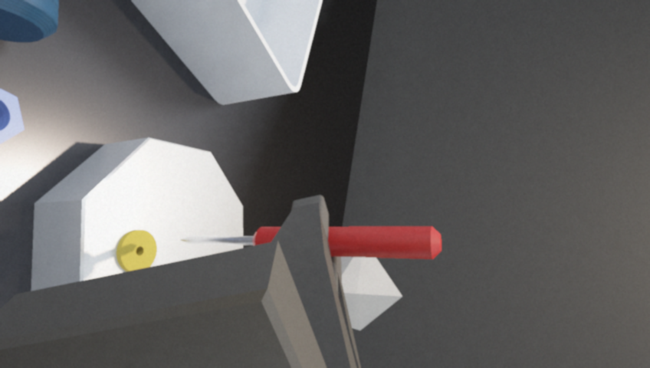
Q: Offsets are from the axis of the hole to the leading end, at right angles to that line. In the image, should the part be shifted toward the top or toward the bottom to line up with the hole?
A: Toward the bottom
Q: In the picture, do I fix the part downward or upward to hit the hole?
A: Fix it downward in the picture.
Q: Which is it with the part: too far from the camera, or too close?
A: Too far from the camera, 4.7 mm.
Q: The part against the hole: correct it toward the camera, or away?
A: toward the camera
